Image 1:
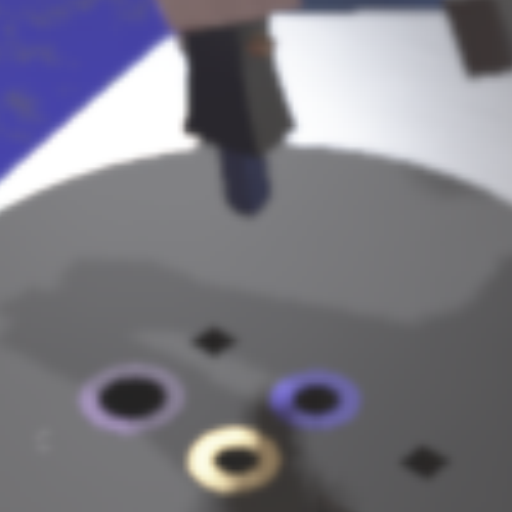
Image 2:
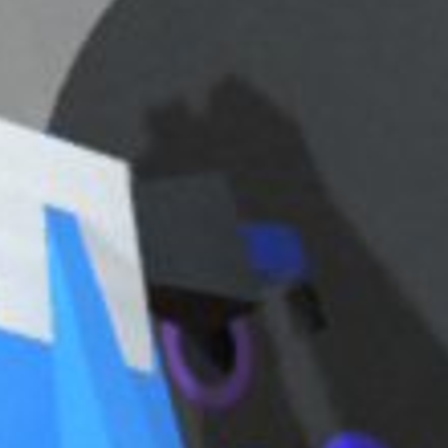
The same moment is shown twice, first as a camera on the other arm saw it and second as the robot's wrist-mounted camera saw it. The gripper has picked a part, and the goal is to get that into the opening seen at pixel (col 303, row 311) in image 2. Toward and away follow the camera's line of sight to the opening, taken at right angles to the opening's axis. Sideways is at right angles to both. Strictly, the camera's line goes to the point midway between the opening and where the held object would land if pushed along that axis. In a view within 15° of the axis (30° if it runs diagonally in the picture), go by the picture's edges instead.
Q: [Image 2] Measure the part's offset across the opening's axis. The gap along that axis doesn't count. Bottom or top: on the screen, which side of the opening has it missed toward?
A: top
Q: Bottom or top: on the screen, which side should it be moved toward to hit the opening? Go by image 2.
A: bottom
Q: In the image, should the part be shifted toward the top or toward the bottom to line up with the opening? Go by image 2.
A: Toward the bottom
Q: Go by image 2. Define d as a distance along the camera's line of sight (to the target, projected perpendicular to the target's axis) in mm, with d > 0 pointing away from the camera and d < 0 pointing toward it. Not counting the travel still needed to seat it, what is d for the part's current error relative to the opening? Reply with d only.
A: -11.4
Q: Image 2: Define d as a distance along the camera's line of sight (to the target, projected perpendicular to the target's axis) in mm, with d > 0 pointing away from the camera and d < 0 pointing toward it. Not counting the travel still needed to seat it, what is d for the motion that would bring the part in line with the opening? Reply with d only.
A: 11.4
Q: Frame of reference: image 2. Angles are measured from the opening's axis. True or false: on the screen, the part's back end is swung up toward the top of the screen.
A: True
